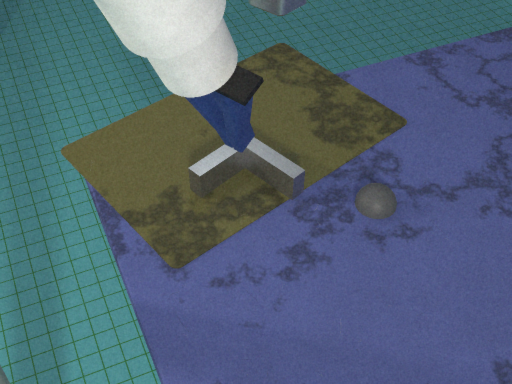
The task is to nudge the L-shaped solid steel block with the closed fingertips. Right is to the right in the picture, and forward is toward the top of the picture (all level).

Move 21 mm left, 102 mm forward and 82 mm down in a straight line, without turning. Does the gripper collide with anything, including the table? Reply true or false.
false
